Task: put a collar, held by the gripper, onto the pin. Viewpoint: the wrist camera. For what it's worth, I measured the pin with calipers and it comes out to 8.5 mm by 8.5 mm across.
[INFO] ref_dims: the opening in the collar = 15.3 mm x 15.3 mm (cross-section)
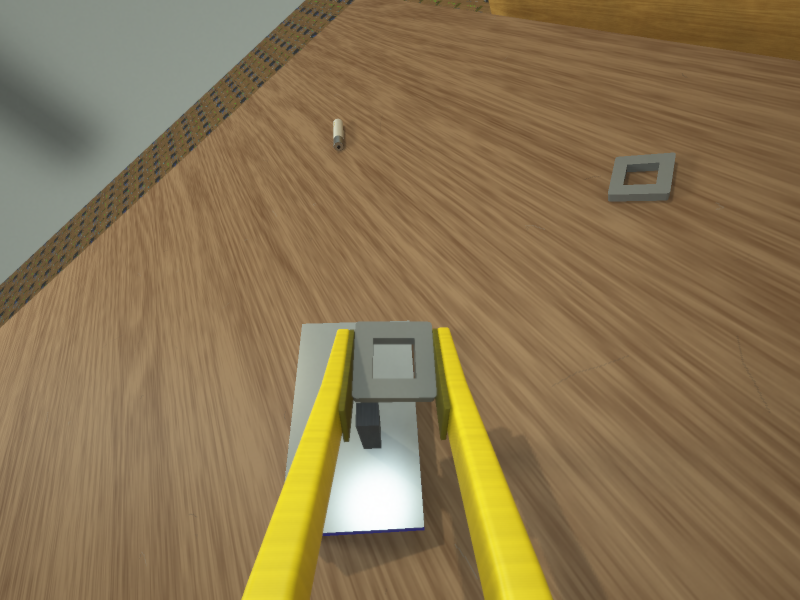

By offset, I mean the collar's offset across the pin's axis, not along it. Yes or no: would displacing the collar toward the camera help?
Yes

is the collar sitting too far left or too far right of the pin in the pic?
too far right

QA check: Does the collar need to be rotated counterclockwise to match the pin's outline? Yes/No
Yes

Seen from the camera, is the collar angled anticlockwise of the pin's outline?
No

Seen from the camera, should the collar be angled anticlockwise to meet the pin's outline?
Yes
